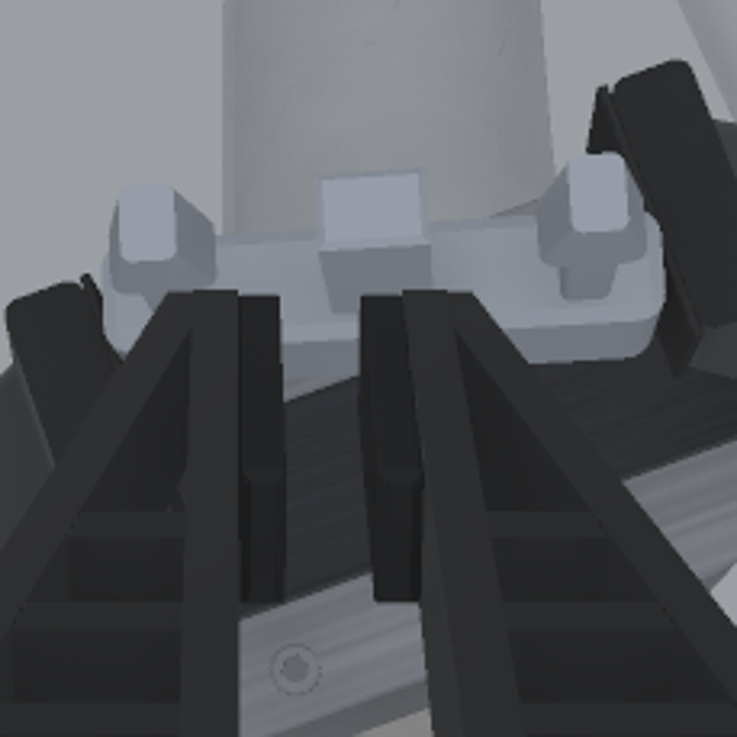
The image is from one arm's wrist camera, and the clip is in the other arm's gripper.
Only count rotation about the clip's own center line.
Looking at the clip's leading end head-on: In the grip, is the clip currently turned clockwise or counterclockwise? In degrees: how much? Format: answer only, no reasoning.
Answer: Clockwise, 17°
